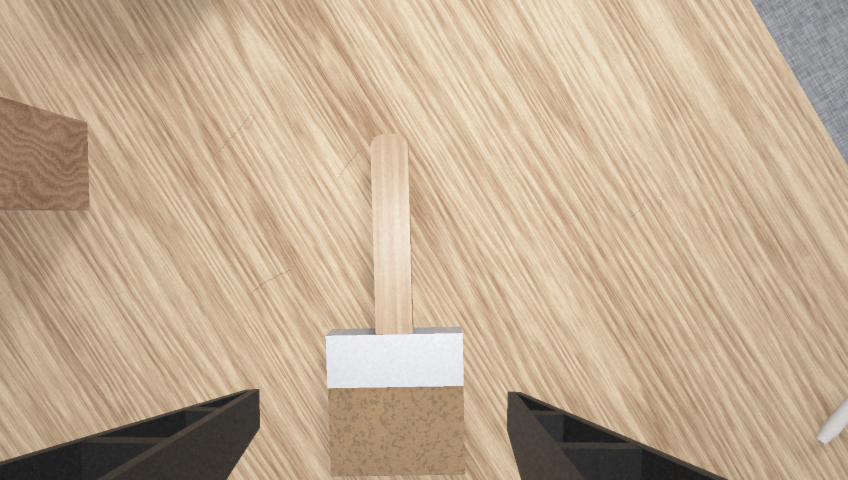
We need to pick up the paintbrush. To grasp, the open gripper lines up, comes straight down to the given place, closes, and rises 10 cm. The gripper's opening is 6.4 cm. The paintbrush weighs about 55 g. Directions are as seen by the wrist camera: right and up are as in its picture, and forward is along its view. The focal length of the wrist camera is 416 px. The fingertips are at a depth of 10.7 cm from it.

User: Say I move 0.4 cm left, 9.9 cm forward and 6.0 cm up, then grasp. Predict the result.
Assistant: It's held firmly, and lifts cleanly.
